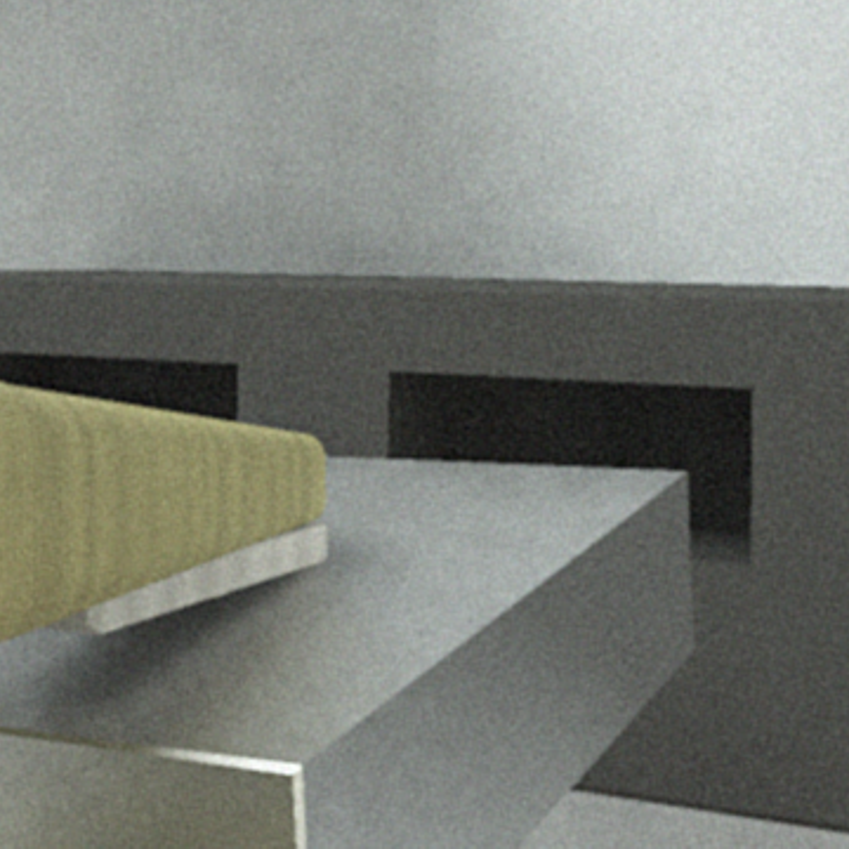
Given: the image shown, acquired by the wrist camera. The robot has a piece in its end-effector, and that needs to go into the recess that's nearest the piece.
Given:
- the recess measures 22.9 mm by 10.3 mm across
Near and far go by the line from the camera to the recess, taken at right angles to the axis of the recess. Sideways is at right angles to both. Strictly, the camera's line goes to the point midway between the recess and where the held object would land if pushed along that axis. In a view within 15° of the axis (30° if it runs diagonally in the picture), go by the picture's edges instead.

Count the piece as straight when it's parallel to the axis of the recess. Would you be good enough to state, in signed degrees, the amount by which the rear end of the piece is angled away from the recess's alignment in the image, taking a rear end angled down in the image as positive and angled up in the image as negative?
+5°

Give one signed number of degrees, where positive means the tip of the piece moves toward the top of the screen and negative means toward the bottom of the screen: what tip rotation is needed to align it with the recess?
-5

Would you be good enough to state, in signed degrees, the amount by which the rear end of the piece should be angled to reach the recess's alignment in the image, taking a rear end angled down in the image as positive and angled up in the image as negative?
-5°

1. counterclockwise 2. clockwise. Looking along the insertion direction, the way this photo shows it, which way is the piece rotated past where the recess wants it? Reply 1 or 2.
1

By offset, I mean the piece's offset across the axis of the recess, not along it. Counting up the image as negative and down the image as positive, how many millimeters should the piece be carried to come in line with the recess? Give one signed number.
-3 mm

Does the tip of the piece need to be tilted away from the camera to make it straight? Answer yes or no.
yes
